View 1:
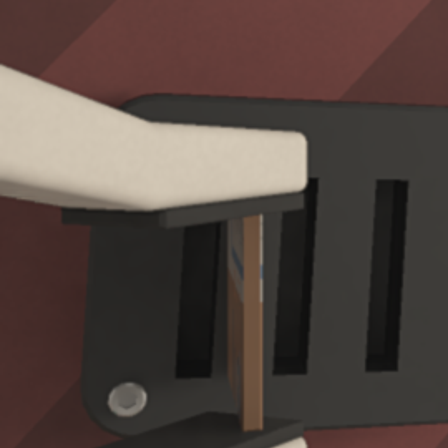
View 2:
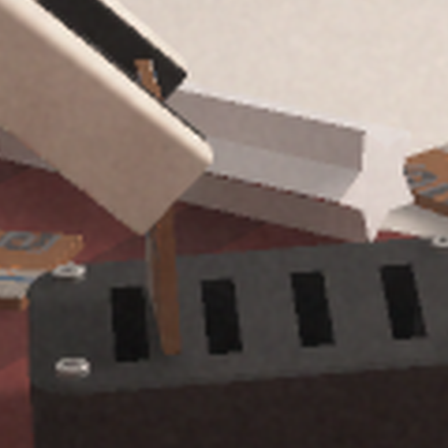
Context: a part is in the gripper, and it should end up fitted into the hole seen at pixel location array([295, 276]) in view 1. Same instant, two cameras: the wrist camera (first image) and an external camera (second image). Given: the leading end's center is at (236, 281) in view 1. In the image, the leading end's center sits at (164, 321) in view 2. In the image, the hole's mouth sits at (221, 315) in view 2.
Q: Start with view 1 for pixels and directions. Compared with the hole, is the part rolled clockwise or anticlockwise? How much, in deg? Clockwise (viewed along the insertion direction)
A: Anticlockwise, 3 degrees

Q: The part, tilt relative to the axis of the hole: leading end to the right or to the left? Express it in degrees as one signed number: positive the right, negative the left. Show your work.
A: Leading end at (236, 281)
30 mm back along its center line: (251, 319)
If it were straight, that would be at (251, 319)
The difference has a component of 0.4 px to the left
At about 9.65 px/mm, that's 0.4 / 9.65 = 0.0 mm
Its back end leans asin(0.0 / 30) = 0° that way
Answer: 0

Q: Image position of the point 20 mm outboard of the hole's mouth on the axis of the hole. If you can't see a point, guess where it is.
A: (311, 298)

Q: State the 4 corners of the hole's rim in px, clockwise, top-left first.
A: (284, 177), (319, 177), (307, 374), (272, 375)

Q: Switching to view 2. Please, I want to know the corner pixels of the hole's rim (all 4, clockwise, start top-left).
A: (200, 280), (233, 277), (243, 352), (208, 355)

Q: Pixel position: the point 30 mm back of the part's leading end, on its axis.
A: (151, 103)

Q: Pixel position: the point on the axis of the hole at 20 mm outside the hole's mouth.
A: (213, 171)

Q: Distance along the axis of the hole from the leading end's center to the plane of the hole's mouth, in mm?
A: 0.2 mm

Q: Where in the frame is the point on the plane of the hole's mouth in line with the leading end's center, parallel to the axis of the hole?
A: (164, 322)

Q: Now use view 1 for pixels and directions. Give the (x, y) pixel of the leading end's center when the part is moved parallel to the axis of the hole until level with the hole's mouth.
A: (236, 281)

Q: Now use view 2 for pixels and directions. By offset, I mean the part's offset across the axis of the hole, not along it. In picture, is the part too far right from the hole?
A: No

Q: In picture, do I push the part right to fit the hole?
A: Yes

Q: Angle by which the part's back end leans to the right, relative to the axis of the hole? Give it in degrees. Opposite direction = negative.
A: 0

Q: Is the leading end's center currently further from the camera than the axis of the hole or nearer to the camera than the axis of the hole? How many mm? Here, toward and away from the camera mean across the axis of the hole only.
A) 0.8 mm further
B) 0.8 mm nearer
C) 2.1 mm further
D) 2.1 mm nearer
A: B

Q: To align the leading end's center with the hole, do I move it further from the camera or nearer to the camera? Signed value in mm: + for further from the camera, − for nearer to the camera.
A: 0.8
